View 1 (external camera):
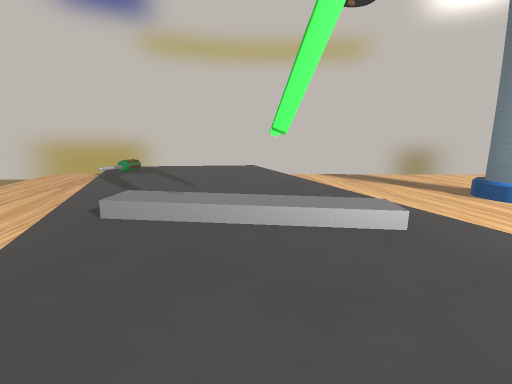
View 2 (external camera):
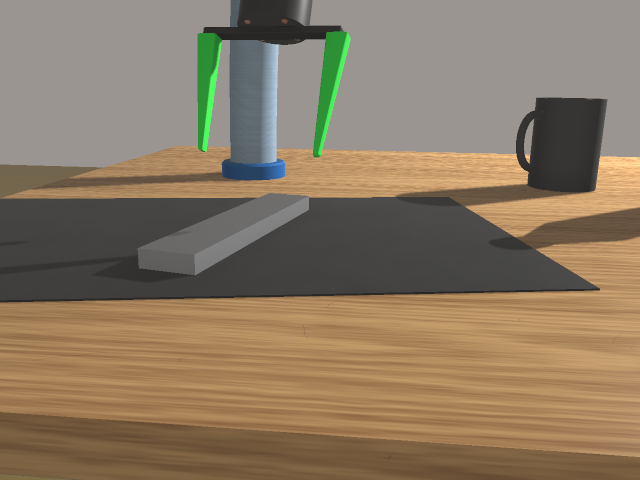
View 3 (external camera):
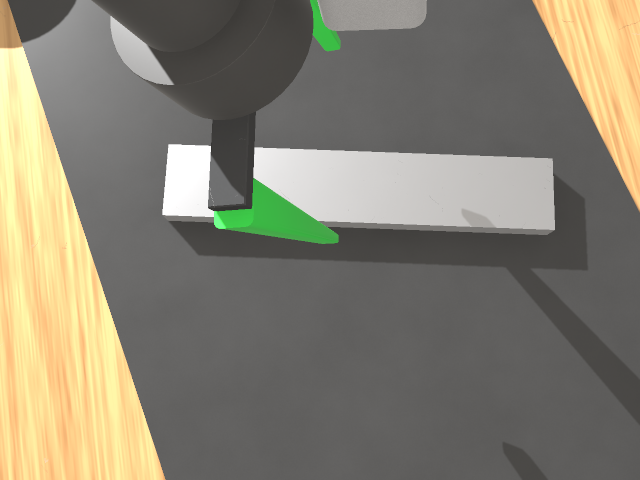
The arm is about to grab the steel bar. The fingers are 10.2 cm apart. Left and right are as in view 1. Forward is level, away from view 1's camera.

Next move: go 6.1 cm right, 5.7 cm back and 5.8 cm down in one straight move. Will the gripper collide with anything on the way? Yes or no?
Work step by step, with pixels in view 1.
Path of the gripper's tip: [275, 134] to [380, 233]
Height above the table: 6.8 cm to 1.0 cm
After 9.1 cm, a finger hits the steel bar at [347, 203].
Answer: Yes
